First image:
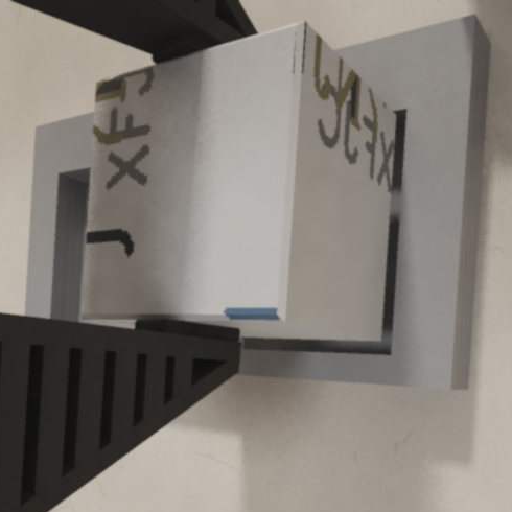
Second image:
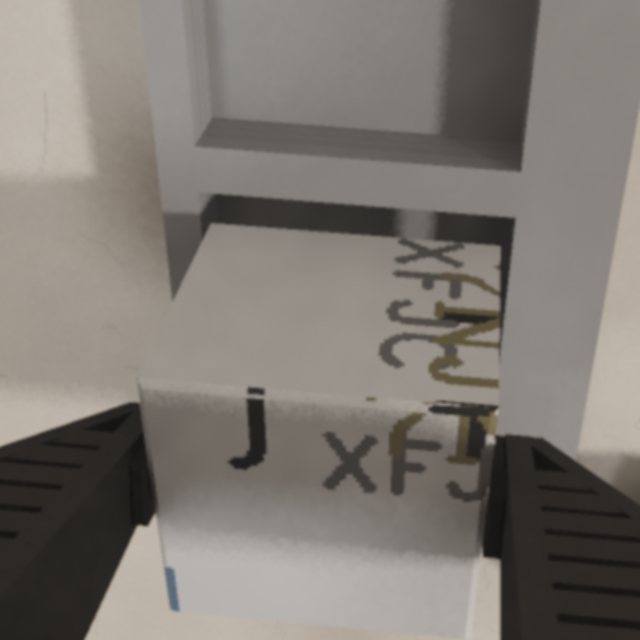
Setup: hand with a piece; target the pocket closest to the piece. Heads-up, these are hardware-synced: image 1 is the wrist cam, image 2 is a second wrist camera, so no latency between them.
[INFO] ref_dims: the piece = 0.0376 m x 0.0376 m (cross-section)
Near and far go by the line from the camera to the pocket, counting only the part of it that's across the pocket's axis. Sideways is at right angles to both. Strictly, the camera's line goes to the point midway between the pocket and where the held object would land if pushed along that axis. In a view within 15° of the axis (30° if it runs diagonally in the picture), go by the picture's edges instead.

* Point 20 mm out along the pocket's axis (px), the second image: (332, 429)
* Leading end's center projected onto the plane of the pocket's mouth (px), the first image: (297, 238)
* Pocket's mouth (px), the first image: (293, 239)
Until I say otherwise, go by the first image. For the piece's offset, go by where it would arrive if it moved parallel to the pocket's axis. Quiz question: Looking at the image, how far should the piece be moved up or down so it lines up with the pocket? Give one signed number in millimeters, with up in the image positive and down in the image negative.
-1 mm
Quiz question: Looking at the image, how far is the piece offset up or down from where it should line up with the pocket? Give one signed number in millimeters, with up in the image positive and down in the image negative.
+1 mm
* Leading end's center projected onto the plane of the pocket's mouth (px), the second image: (355, 338)
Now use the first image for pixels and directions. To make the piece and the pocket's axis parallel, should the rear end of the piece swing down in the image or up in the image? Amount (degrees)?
0.4° down
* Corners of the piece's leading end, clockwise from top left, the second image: (218, 225), (493, 247), (472, 450), (234, 429)
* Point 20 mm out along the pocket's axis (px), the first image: (229, 213)
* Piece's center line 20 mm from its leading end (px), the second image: (332, 445)
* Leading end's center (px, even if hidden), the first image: (293, 236)
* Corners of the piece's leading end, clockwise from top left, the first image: (221, 151), (393, 122), (378, 336), (209, 332)
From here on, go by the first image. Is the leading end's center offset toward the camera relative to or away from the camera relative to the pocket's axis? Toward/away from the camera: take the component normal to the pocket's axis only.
Toward
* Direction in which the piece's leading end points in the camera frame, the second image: [0.08, -0.54, 0.84]
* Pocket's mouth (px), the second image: (354, 332)
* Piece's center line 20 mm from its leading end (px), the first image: (229, 208)
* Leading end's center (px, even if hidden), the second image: (354, 345)
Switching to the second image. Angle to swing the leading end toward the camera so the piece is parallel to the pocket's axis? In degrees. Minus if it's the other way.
-0.3
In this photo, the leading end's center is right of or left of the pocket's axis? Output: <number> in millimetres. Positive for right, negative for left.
0
